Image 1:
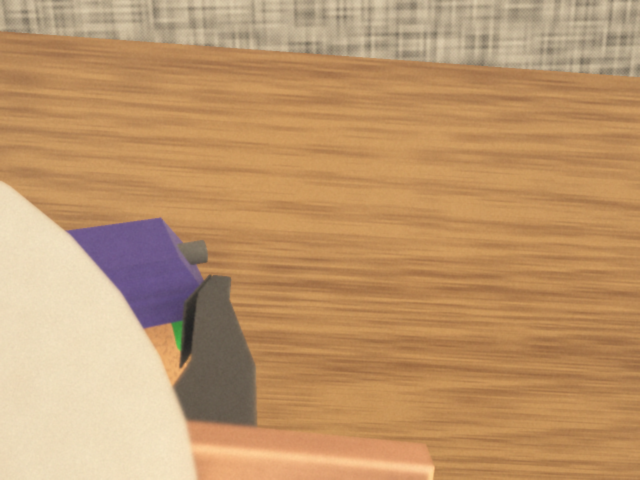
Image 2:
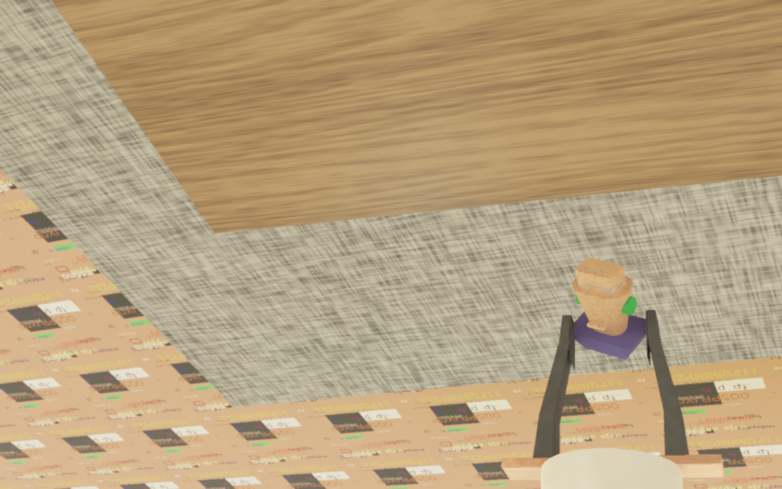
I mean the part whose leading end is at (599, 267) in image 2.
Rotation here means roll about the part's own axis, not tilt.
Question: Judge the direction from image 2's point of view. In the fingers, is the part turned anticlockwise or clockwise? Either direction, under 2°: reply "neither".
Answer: Clockwise
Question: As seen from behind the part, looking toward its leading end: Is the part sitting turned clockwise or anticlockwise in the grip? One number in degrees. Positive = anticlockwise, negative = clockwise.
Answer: 27
